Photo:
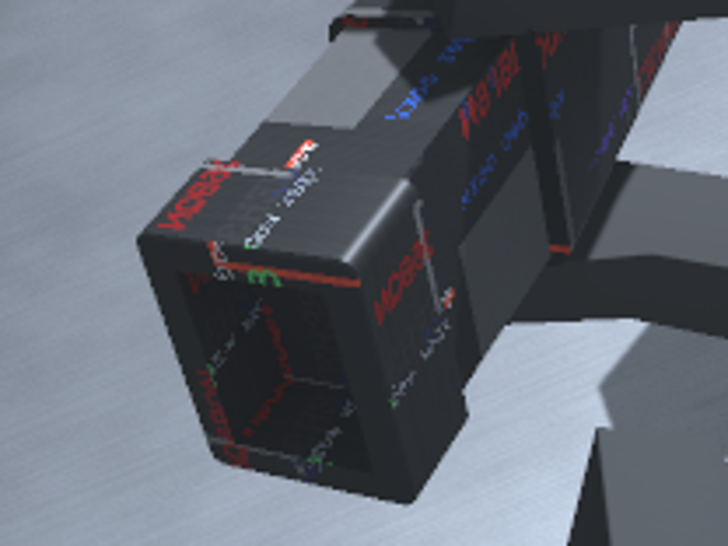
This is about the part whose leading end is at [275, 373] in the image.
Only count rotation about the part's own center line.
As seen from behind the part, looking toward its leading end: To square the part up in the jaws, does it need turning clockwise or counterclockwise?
Counterclockwise

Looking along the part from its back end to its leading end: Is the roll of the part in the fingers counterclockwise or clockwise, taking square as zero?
Clockwise

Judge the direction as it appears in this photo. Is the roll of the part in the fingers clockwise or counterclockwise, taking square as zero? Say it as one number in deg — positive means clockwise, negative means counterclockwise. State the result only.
-20

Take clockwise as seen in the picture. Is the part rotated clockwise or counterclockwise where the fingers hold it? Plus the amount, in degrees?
Counterclockwise, 20 degrees
